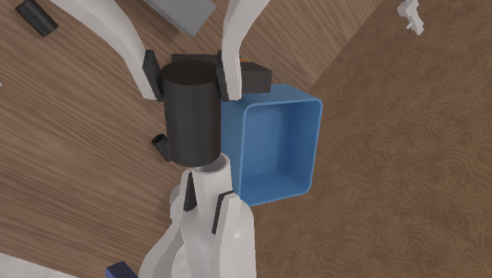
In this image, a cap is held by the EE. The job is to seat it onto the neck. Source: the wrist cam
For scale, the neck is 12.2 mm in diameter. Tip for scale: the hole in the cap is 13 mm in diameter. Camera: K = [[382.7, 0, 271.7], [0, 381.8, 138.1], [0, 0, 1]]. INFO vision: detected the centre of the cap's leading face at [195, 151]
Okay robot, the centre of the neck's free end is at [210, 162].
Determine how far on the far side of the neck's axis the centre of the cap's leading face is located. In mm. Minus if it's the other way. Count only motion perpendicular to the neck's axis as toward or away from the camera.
-2.2
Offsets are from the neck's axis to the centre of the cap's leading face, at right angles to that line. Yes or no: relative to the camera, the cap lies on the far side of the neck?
No
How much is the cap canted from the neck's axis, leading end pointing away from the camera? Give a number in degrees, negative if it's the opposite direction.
2
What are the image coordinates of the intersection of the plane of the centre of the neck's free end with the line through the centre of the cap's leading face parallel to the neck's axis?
[197, 168]
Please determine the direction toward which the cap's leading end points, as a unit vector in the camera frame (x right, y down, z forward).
[-0.08, 0.81, 0.57]
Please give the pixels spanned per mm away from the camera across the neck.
1.9
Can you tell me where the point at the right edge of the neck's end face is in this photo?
[229, 159]
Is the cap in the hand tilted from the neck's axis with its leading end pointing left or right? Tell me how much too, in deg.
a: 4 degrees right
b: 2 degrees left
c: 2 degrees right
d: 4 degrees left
d
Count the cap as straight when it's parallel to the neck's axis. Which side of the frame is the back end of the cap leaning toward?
Right
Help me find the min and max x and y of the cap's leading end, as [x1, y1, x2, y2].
[168, 136, 220, 167]
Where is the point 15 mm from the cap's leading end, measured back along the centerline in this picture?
[193, 108]
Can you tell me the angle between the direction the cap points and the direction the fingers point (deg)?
27
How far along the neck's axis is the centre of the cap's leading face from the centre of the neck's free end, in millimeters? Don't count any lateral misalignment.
6.6 mm
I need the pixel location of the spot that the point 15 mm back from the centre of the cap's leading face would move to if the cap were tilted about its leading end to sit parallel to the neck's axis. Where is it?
[188, 108]
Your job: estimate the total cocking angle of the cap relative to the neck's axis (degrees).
5
